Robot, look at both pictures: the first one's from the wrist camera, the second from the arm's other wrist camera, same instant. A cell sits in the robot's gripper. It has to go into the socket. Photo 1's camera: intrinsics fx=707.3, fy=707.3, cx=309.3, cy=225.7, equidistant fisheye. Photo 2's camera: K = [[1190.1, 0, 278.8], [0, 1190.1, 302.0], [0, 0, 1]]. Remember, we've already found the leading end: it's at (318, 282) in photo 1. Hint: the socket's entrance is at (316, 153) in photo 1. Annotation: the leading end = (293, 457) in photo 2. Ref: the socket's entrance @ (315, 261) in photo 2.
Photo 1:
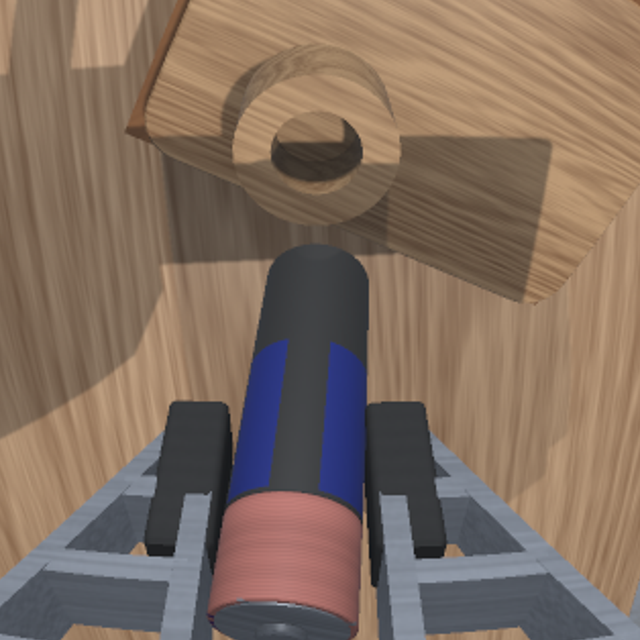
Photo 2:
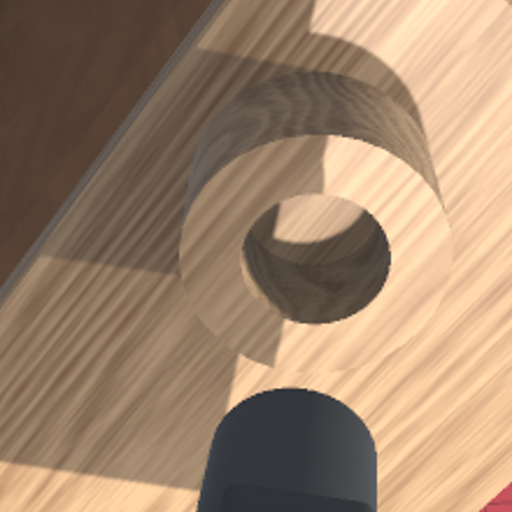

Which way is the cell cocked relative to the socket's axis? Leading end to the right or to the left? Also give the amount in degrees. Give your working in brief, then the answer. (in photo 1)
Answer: Leading end at (318, 282)
30 mm back along its center line: (299, 461)
If it were straight, that would be at (320, 446)
The difference has a component of 21.5 px to the left
At about 9.25 px/mm, that's 21.5 / 9.25 = 2.3 mm
Its back end leans asin(2.3 / 30) = 4° that way, so its leading end points to the right
=> right, 4 degrees
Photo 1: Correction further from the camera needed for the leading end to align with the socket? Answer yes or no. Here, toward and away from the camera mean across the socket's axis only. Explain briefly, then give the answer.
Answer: Photo 1: leading end at (318, 282), socket at (316, 153)
Photo 2: leading end at (293, 457), socket at (315, 261)
Let g be the gap along the axis, d the offset away from photo 1's camera, and s the offset to the right in photo 1
s ≈ -0.1 mm
In photo 1 it looks 17.8 mm out along the axis: 0.43 g + 0.9 d = 17.8
In photo 2 it looks 16.7 mm out along the axis: 0.5 g - 0.2 d + 0.84 s = 16.7
Solving: g = 34.8 mm, d = 3.1 mm
=> no
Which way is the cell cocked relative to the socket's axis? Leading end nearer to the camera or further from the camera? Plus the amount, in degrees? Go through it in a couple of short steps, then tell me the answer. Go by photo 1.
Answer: Leading end at (318, 282)
30 mm back along its center line: (299, 461)
If it were straight, that would be at (320, 446)
The difference has a component of 15.4 px further from the camera
At about 5.83 px/mm, that's 15.4 / 5.83 = 2.6 mm
Its back end leans asin(2.6 / 30) = 5° that way, so its leading end points nearer to the camera
=> nearer, 5 degrees
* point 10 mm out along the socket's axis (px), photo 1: (317, 179)
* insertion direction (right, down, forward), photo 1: [0.00, -0.52, 0.85]
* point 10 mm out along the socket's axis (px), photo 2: (318, 308)
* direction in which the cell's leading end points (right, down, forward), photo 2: [0.07, -0.44, 0.89]
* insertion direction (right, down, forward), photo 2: [0.00, -0.52, 0.85]
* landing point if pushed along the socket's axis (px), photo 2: (290, 256)
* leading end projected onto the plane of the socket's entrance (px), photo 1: (316, 168)
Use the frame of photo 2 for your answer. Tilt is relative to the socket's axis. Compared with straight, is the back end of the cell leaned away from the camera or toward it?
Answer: Toward the camera
